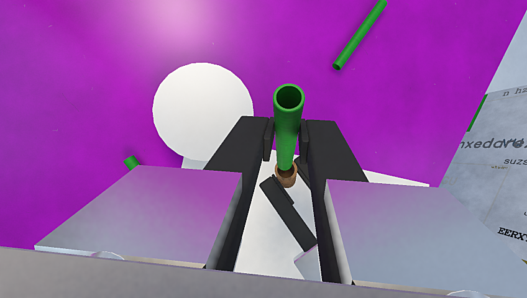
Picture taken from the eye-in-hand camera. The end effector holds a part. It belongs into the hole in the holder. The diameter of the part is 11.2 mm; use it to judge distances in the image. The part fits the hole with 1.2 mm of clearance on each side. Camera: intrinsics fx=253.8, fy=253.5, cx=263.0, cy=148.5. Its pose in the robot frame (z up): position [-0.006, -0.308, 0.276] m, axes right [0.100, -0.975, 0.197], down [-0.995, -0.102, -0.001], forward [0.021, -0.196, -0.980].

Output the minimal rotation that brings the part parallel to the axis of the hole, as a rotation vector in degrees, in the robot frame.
[-2, -1, 1]
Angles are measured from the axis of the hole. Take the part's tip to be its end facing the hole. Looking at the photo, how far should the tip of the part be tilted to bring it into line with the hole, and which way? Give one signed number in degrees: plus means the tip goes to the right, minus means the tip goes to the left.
2°
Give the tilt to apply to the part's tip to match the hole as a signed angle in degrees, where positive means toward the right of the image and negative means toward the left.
+2°
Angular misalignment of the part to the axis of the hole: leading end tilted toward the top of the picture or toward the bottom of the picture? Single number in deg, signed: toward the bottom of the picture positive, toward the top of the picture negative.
+1
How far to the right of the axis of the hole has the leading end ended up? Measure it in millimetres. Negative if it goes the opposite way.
-0.7
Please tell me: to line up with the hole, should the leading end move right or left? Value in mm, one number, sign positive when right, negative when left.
+0.7
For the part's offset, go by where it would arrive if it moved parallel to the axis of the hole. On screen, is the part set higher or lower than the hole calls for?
higher
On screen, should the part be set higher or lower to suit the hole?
lower
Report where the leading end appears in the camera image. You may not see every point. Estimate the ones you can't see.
(284,162)
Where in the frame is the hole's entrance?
(285,169)
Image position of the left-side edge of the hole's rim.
(277,169)
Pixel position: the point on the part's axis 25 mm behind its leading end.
(285,154)
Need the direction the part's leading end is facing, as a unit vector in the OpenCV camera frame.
[0.06, 0.28, 0.96]
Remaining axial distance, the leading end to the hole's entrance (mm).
Hard to tell from nearly end-on: about 4 to 25 mm. A look from the side would settle it.
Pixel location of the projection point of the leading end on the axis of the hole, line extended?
(285,165)
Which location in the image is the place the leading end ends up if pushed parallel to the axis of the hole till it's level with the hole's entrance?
(284,166)
